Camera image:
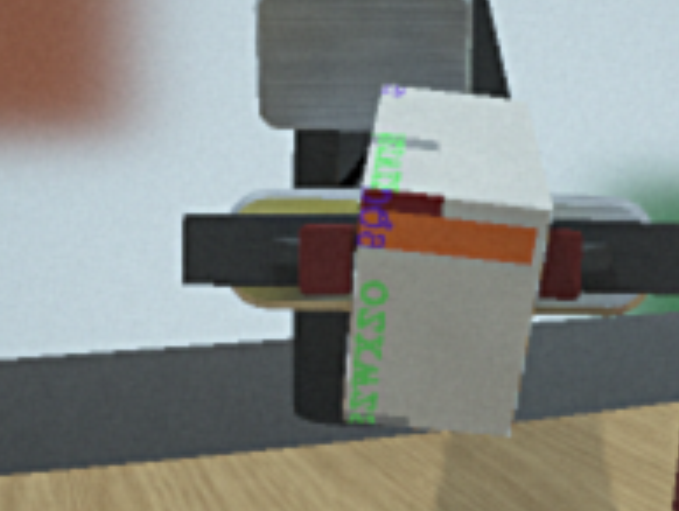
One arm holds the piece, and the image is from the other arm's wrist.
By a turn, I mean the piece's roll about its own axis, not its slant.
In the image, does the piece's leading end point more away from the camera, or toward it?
Toward
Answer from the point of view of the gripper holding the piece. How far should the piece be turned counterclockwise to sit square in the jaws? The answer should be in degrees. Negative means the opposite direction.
-5.6
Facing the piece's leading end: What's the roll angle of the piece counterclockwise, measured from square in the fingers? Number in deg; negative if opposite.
-5.6
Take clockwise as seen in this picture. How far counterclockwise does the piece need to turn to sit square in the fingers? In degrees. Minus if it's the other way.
5.6
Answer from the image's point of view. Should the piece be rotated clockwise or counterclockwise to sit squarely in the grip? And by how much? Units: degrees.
Counterclockwise, 5.6°
